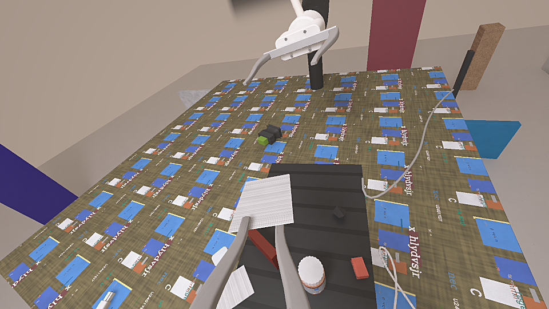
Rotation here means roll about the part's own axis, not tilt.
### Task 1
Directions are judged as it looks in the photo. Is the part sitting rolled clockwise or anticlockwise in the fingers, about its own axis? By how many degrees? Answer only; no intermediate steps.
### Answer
Anticlockwise, 13.5 deg

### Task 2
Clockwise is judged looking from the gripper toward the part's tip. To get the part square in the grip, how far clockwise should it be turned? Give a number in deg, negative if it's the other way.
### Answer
13.5

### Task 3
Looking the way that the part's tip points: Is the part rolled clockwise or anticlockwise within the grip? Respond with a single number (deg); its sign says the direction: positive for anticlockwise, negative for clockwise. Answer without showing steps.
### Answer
13.5
